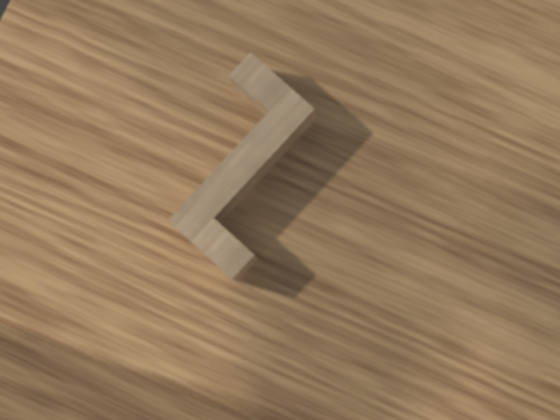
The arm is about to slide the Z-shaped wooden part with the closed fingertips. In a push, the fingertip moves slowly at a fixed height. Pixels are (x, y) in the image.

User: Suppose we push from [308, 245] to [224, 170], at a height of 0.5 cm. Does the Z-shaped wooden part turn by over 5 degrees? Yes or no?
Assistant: Yes
